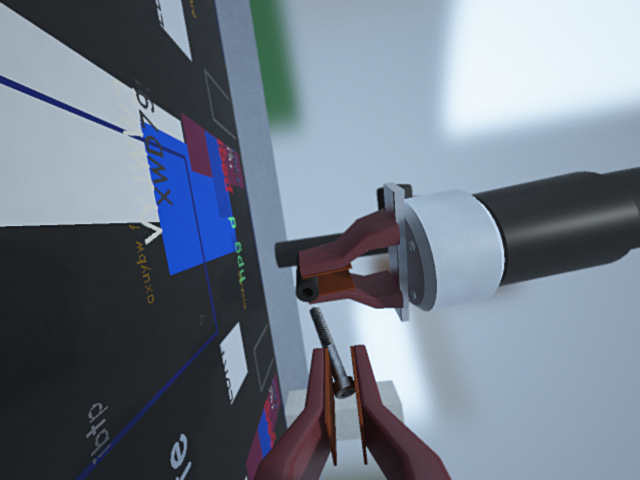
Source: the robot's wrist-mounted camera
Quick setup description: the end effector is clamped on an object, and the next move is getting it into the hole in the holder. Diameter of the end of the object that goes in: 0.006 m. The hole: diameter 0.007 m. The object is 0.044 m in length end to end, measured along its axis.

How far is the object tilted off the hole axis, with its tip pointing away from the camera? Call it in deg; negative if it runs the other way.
-10

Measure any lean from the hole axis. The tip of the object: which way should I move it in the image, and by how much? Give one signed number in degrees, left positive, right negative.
-14°

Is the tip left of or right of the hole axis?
Right

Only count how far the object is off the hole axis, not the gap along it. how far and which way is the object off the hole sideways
3.5 mm right

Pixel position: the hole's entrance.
[307, 292]

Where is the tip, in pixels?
[314, 309]

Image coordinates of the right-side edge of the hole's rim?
[313, 292]

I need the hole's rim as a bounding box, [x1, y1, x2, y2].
[301, 288, 313, 297]

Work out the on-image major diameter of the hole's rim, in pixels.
12

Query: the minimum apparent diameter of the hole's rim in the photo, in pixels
10

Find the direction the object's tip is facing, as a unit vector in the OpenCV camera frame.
[-0.29, -0.56, 0.77]

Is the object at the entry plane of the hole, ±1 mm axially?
No

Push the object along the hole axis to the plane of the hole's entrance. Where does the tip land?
[313, 292]

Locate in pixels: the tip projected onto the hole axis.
[308, 310]
